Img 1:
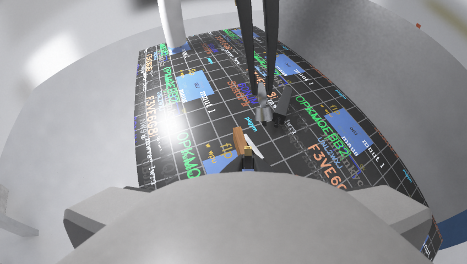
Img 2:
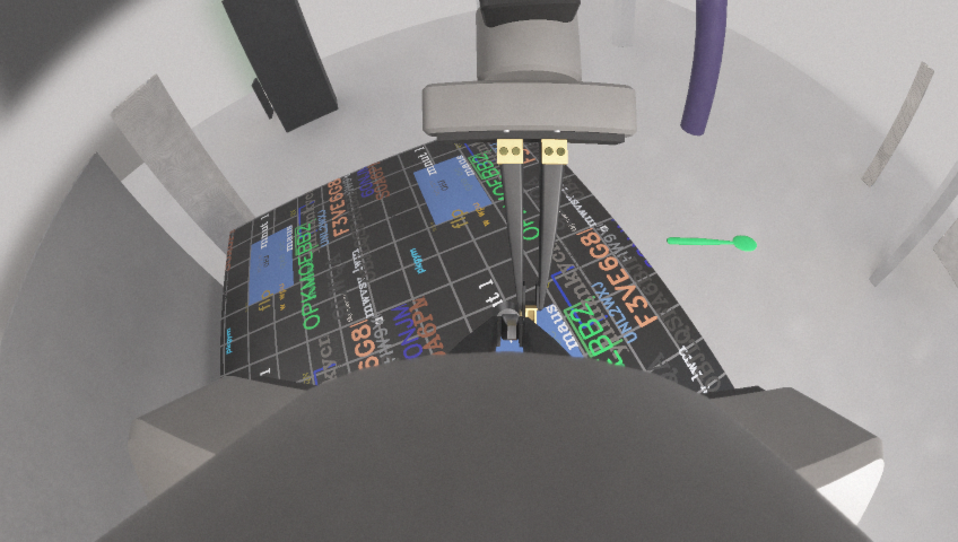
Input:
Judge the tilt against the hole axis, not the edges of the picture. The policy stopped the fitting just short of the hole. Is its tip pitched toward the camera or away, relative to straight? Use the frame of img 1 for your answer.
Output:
Its tip is pitched away from the camera.
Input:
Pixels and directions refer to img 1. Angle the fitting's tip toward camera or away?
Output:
toward
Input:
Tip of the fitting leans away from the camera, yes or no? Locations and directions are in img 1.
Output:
Yes
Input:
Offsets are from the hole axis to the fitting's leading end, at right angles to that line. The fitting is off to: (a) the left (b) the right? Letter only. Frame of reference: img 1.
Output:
b
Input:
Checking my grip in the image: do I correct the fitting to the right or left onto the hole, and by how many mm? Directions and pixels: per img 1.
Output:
Left, 18.3 mm
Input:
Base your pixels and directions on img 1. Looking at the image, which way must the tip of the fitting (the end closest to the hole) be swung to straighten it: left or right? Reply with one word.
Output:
left
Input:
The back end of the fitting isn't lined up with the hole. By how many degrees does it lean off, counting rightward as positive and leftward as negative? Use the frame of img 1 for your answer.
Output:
-5°
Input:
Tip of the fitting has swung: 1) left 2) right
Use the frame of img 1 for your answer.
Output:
2
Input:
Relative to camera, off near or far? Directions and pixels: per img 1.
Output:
Near
